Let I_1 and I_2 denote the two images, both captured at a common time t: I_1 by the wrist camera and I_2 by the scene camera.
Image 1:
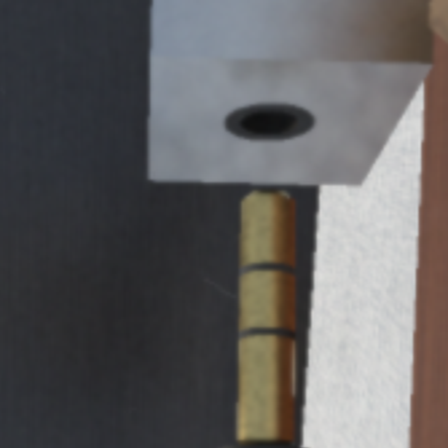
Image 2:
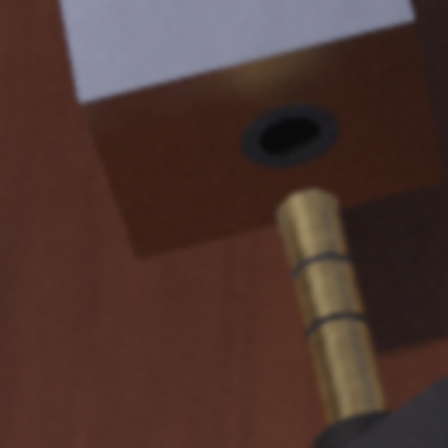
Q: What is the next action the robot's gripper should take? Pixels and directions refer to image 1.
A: It's lined up and straight, so slide it straight in.
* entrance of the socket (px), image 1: (269, 122)
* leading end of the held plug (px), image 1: (268, 195)
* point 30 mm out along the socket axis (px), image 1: (266, 370)
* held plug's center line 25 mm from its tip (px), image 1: (266, 406)
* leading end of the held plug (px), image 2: (305, 202)
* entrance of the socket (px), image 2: (290, 136)
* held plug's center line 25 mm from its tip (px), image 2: (353, 398)
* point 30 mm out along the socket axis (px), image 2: (345, 365)
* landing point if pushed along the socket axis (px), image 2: (289, 136)
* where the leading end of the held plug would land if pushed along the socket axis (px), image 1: (269, 122)
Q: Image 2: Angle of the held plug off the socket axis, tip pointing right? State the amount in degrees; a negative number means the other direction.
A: 0.0
